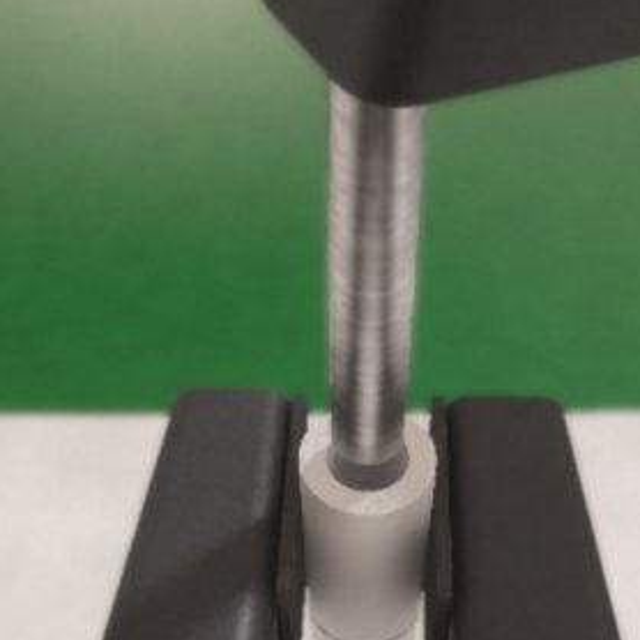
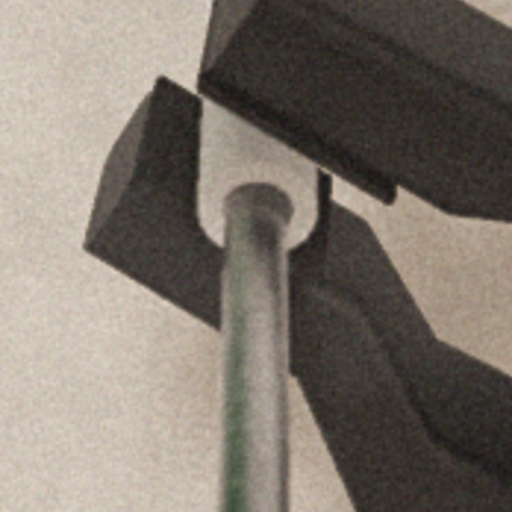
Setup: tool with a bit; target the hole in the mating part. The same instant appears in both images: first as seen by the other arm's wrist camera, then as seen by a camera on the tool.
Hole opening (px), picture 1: (367, 457)
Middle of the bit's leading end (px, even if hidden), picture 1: (367, 439)
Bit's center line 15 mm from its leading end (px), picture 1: (371, 285)
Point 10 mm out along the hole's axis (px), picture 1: (369, 364)
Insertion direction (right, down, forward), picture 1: [-0.01, 0.61, 0.80]
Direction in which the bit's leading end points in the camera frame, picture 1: [-0.02, 0.61, 0.80]
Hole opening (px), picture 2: (257, 210)
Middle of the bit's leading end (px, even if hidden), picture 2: (255, 226)
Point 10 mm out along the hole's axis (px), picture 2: (256, 296)
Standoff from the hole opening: 0.0019 m
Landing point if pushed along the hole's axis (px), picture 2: (255, 210)
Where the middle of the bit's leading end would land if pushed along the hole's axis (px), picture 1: (366, 455)

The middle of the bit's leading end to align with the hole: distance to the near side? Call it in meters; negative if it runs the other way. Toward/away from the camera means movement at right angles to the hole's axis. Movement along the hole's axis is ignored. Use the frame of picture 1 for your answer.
+0.0001

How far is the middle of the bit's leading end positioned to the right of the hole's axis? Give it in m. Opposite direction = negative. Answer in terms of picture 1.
-0.0001
